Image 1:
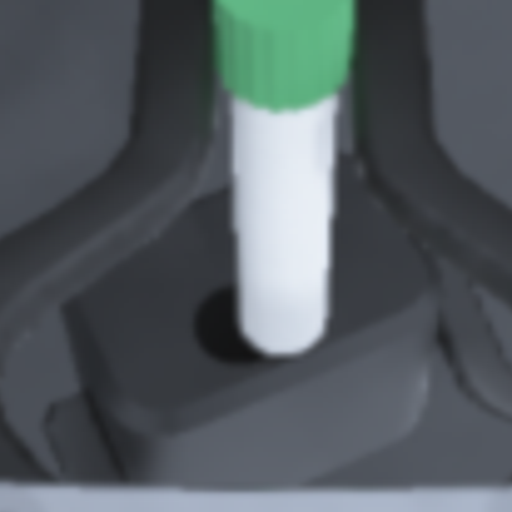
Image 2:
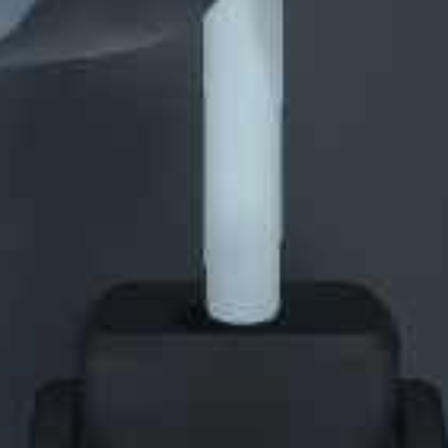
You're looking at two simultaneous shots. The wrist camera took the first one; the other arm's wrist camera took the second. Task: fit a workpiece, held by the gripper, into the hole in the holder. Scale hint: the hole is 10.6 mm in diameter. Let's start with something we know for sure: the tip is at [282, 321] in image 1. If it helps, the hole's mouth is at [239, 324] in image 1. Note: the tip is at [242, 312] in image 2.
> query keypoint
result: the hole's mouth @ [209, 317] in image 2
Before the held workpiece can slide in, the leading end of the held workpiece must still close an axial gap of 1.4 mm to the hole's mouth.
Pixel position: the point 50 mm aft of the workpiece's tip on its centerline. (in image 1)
[283, 41]

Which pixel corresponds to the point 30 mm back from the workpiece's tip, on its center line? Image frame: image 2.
[243, 76]

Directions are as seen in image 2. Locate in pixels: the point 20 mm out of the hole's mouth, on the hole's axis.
[208, 165]

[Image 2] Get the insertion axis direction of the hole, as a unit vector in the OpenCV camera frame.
[0.00, 0.91, 0.41]

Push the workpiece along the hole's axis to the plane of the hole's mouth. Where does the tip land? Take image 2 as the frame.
[242, 323]

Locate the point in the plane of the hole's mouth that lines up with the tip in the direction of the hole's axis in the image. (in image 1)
[282, 327]

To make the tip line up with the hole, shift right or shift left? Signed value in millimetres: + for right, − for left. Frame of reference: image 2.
-4.2

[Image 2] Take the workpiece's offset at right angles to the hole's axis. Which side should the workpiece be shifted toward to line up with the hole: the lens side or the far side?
the far side

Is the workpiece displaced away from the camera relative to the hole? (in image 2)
No

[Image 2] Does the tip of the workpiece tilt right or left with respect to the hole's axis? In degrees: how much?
0.0°

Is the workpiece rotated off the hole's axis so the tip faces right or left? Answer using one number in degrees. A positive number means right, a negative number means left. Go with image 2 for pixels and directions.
0.0

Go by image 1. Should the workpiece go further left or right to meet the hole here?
left

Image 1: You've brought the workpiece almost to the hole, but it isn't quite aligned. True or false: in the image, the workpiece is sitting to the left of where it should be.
False
